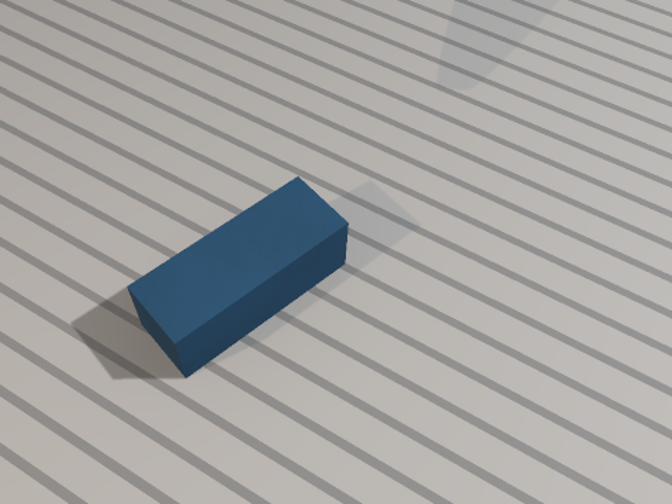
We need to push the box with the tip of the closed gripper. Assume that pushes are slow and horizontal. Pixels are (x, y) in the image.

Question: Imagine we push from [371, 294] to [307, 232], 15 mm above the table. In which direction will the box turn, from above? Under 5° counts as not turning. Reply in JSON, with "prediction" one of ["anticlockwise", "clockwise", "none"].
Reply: {"prediction": "anticlockwise"}
